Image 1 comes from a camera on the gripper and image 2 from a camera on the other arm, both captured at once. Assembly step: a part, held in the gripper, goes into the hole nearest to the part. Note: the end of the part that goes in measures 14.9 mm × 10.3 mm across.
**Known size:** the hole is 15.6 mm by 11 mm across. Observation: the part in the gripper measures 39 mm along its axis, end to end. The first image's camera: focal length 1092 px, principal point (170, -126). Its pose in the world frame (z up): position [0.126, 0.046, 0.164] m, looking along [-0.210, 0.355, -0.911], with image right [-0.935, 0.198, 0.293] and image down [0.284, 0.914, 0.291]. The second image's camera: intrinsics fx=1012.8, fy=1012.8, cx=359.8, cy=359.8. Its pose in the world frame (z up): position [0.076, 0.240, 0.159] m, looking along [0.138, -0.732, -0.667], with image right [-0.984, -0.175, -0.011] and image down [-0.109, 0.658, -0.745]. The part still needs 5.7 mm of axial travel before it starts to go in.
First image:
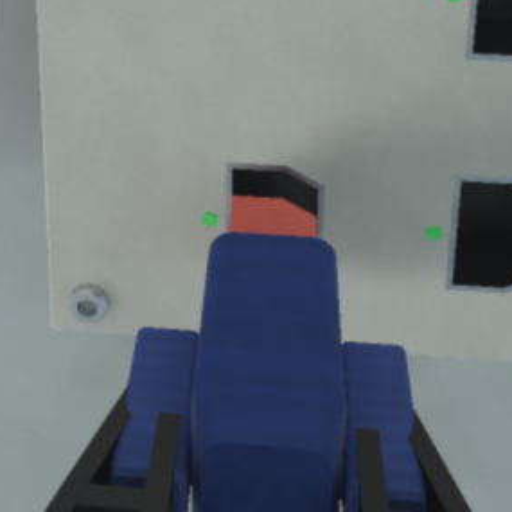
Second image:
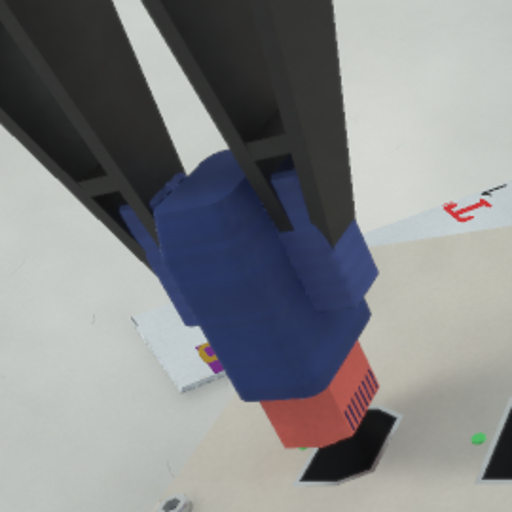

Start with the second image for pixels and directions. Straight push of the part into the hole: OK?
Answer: Yes. It's lined up and straight, so guide it straight in.
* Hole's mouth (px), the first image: (274, 222)
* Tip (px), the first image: (272, 248)
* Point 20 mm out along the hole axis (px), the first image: (271, 330)
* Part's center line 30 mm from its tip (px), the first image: (267, 439)
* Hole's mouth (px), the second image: (351, 444)
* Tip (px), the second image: (336, 413)
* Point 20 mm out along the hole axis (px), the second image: (296, 335)
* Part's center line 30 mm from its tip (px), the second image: (246, 236)
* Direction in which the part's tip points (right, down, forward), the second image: [0.37, 0.78, 0.50]
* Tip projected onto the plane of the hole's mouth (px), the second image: (351, 442)
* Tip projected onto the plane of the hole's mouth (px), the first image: (273, 220)
